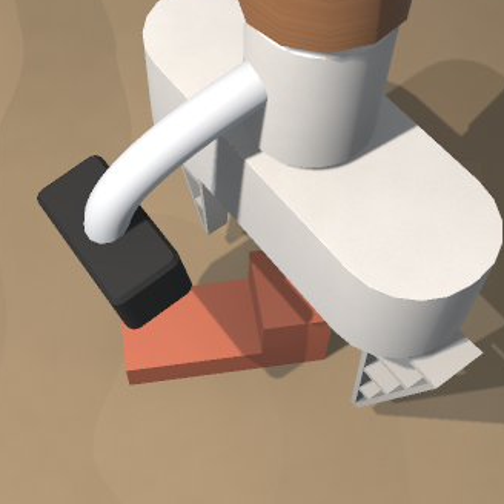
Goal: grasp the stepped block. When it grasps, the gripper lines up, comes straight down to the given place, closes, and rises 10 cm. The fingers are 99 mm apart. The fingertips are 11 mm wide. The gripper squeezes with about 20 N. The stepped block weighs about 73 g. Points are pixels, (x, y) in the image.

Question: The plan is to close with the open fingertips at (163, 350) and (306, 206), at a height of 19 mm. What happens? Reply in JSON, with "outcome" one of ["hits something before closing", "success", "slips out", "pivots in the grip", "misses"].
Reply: {"outcome": "slips out"}
